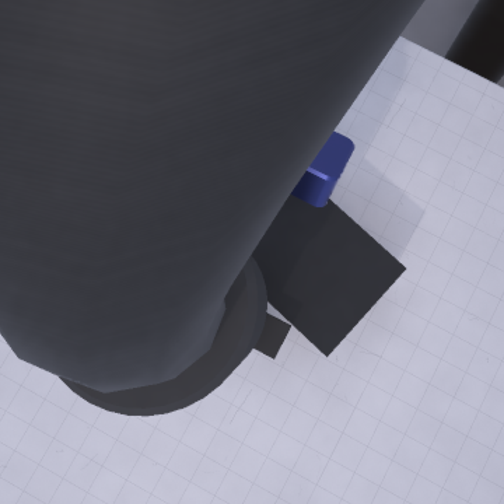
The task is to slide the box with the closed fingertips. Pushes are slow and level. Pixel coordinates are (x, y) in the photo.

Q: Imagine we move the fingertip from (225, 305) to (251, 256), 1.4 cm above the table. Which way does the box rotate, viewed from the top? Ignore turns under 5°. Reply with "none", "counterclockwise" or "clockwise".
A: clockwise
